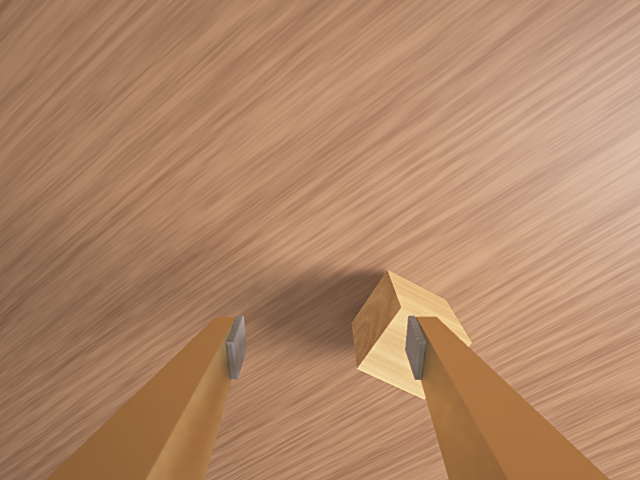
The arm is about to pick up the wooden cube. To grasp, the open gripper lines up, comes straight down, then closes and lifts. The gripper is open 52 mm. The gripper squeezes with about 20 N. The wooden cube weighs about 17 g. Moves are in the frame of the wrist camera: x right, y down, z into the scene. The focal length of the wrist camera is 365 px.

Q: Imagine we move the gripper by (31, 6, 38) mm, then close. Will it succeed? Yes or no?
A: Yes

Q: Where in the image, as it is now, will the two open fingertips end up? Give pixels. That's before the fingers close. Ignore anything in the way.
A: (336, 325) and (458, 324)

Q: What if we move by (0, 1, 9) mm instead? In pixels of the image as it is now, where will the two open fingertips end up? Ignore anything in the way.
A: (251, 328) and (399, 328)

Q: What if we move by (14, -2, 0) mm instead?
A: (288, 325) and (449, 325)

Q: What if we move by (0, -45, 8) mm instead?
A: (250, 198) and (400, 197)
